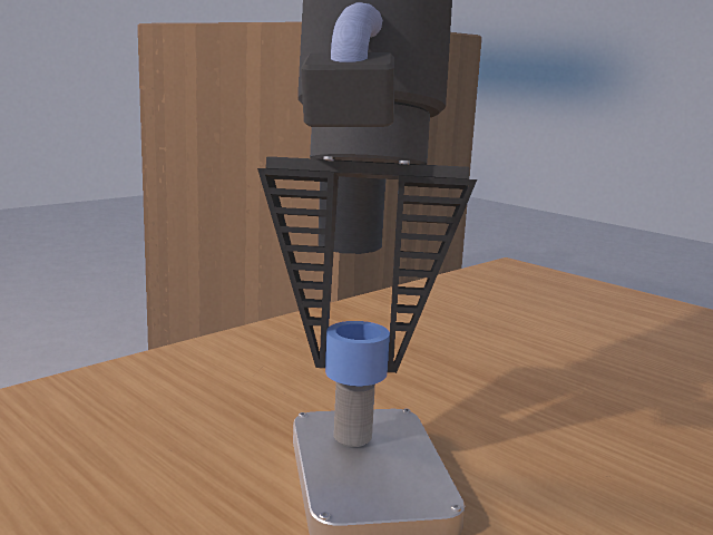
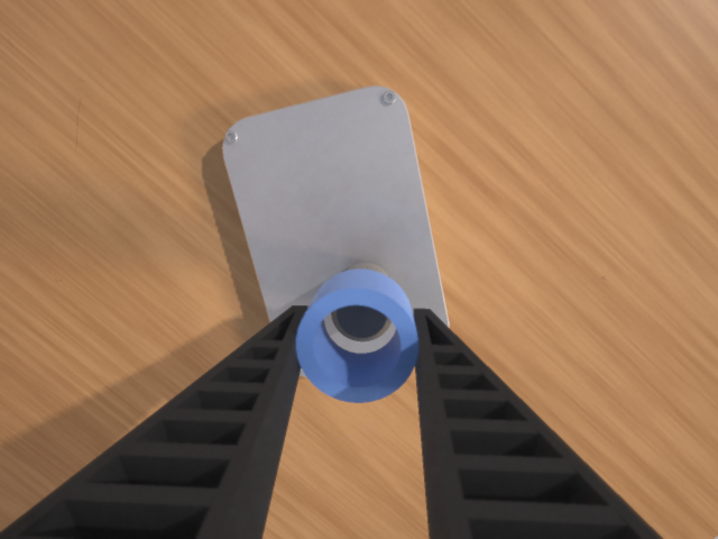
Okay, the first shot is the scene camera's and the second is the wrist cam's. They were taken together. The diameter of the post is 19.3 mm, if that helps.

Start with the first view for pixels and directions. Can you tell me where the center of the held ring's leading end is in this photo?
(356, 372)
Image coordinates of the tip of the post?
(355, 379)
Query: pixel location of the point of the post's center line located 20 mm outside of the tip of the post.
(357, 341)
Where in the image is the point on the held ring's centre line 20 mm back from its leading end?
(358, 334)
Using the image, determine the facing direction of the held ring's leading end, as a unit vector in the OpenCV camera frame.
[-0.04, 0.96, 0.27]
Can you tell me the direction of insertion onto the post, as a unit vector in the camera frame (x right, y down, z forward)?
[-0.05, 0.96, 0.27]
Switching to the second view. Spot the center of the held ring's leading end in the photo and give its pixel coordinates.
(360, 318)
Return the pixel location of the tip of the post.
(361, 314)
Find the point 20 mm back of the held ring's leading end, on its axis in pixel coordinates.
(357, 344)
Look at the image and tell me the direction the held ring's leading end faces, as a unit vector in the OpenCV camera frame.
[0.05, -0.21, 0.98]
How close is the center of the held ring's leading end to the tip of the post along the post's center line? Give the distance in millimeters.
3.5 mm
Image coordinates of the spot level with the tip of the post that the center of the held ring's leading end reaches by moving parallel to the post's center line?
(361, 314)
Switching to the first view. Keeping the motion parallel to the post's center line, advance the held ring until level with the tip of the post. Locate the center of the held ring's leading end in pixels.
(356, 379)
